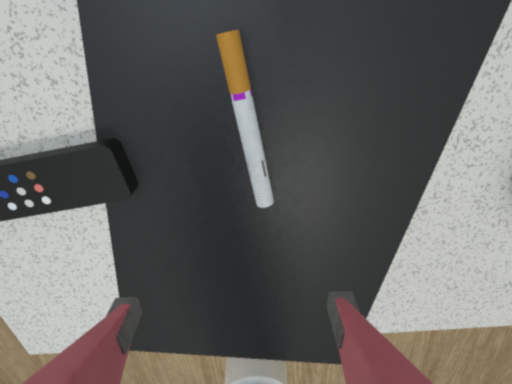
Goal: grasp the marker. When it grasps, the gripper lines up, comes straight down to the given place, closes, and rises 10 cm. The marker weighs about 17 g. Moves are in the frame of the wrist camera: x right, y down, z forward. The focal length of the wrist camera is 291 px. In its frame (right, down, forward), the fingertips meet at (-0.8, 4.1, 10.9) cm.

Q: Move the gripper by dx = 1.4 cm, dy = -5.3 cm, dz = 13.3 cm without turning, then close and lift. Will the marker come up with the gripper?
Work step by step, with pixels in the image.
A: Open fingertips: (220, 179) and (304, 177)
Their height above the table: 2.0 cm
Way in: clear.
Between the pads: nothing. They close 0.4 cm short of it.
Answer: No

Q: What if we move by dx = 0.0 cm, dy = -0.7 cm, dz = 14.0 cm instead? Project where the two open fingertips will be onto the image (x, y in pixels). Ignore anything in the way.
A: (205, 233) and (287, 230)

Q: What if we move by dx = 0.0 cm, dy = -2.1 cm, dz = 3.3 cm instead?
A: (167, 236) and (310, 232)

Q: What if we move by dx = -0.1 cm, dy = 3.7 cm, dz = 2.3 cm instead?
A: (159, 367) and (313, 363)

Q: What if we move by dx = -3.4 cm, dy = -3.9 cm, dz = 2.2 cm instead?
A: (83, 200) and (238, 196)
